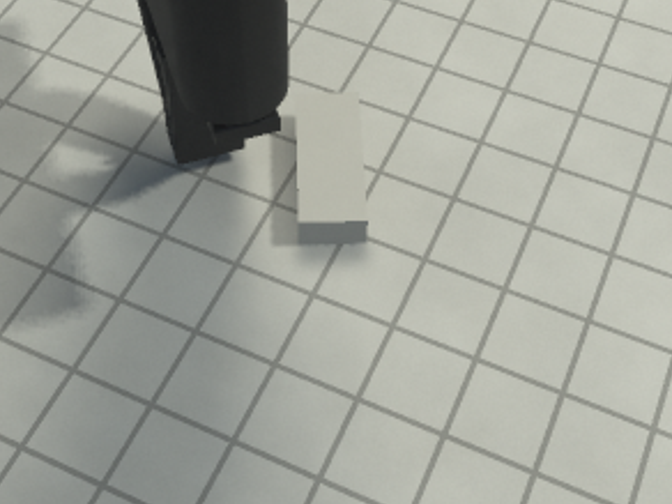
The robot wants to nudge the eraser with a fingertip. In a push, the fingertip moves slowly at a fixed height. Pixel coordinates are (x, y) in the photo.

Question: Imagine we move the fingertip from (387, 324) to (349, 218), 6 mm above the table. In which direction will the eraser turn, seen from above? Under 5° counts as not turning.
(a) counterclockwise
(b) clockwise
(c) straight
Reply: c
